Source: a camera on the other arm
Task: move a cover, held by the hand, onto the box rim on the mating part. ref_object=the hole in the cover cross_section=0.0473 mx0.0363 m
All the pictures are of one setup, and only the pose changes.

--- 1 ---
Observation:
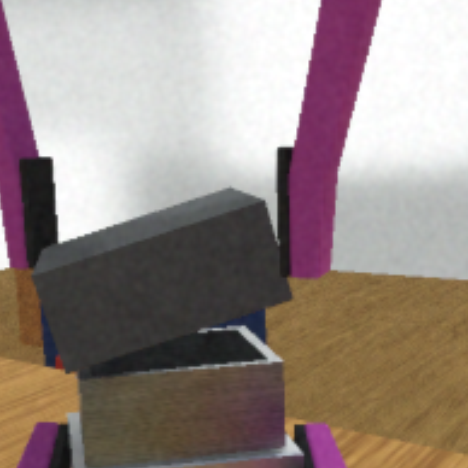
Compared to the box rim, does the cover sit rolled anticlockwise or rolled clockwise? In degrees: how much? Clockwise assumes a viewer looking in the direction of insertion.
clockwise, 3°

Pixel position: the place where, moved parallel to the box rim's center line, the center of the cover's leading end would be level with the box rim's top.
(172, 353)

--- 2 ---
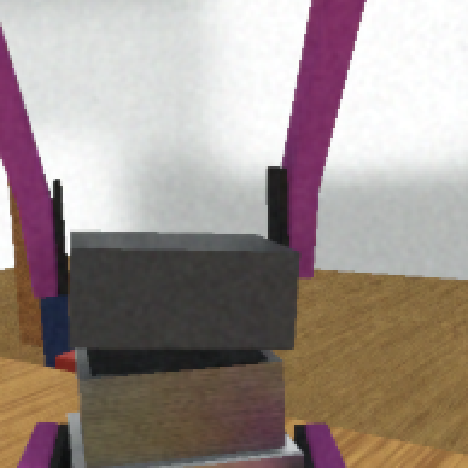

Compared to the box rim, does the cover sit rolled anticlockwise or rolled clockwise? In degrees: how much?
clockwise, 1°

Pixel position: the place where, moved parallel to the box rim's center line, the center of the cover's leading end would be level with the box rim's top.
(172, 345)

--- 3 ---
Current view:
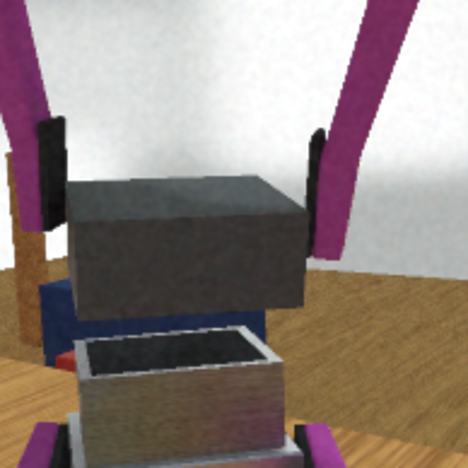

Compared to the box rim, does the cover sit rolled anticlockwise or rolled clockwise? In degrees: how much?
anticlockwise, 1°

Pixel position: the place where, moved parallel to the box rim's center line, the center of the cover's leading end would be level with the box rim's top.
(179, 346)

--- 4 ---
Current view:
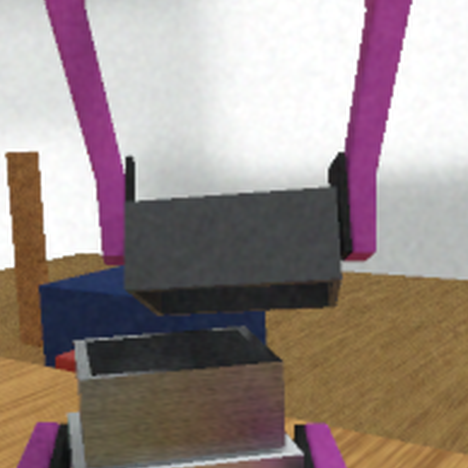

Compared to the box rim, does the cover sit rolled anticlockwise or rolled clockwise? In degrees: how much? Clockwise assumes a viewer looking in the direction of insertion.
clockwise, 18°

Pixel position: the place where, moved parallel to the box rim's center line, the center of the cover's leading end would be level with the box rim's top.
(239, 333)

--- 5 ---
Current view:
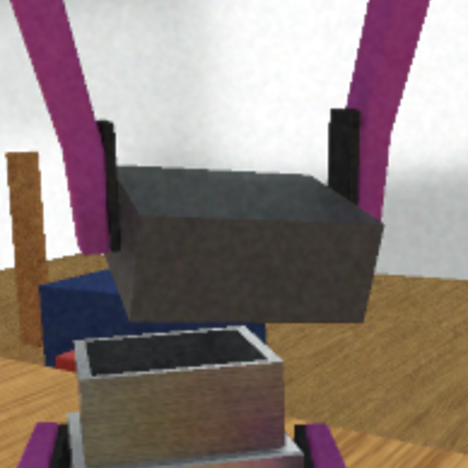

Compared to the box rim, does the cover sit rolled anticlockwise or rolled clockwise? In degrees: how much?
anticlockwise, 4°

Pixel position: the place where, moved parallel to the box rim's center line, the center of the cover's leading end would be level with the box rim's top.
(226, 356)

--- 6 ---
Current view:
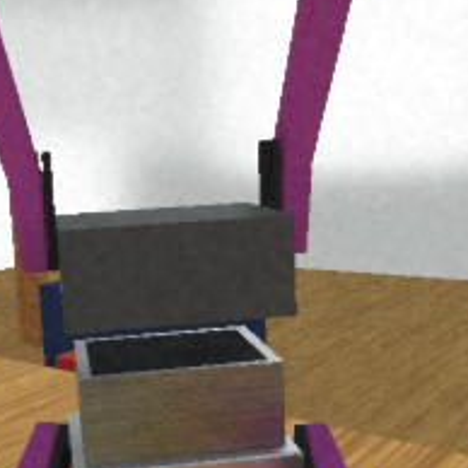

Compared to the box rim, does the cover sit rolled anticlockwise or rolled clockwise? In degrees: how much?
0°

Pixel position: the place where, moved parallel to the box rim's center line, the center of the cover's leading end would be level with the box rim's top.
(170, 350)

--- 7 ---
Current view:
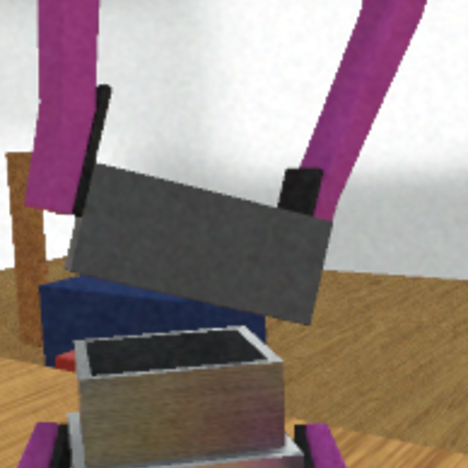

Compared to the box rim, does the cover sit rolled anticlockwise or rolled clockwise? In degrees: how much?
0°

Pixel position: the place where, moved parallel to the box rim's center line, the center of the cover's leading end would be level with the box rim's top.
(178, 360)

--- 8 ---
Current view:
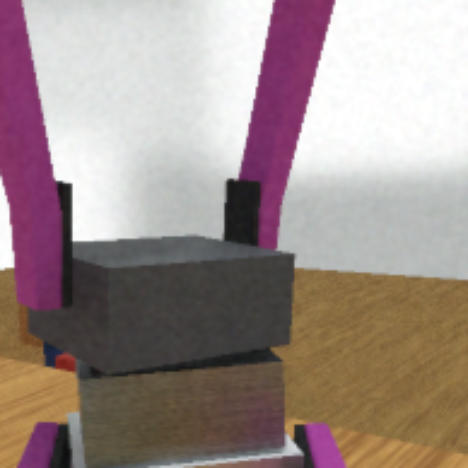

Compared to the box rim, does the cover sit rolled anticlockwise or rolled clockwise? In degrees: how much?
anticlockwise, 25°

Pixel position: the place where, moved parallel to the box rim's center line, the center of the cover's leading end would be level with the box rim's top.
(157, 349)
